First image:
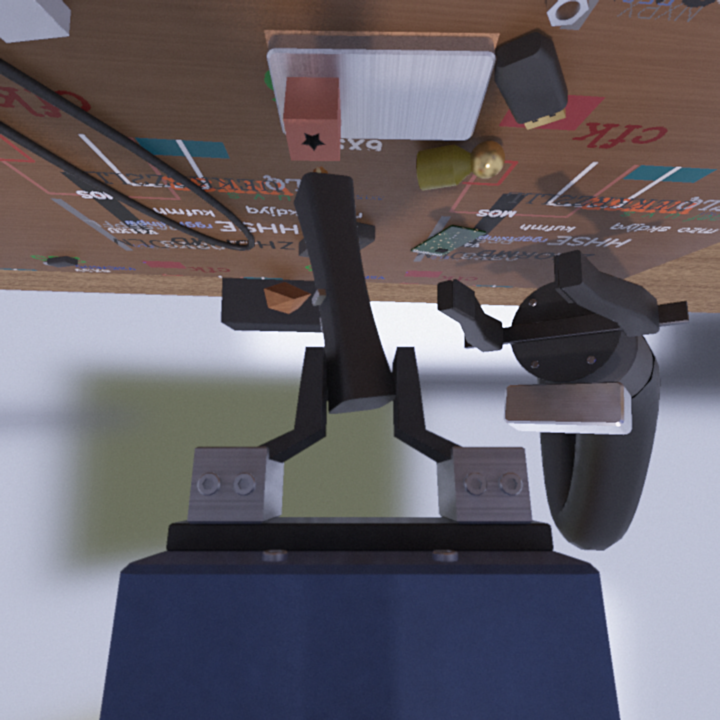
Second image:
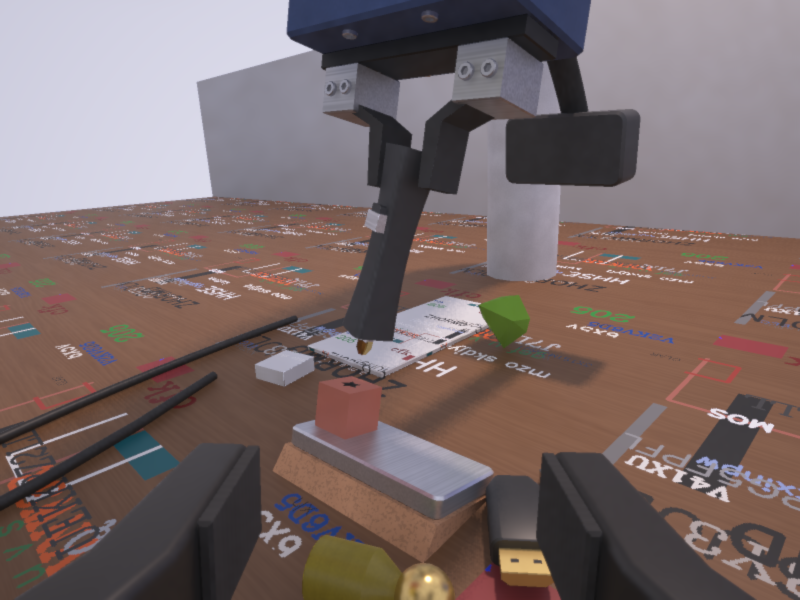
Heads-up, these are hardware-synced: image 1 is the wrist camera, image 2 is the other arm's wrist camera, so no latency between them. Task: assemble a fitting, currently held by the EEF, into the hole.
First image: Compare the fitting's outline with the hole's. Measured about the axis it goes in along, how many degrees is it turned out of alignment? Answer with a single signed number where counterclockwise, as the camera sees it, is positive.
-21 degrees

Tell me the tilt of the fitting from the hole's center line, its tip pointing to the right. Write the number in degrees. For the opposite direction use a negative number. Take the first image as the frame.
-12

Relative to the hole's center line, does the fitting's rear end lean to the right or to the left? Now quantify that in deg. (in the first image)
Right, 12 deg

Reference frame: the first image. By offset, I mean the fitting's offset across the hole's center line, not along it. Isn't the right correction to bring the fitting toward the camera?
No

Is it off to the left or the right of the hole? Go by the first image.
right
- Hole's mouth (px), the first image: (312, 141)
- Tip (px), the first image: (318, 168)
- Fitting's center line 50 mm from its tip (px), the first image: (344, 308)
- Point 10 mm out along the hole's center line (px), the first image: (311, 165)
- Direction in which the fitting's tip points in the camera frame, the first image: [-0.18, -0.94, 0.28]
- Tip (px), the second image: (361, 354)
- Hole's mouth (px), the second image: (350, 384)
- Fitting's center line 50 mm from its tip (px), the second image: (393, 230)
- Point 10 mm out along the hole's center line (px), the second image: (353, 359)
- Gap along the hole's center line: 13 mm
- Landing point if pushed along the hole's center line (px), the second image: (358, 385)
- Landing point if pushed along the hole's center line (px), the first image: (320, 137)

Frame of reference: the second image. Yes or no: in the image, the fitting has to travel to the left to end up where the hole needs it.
Yes
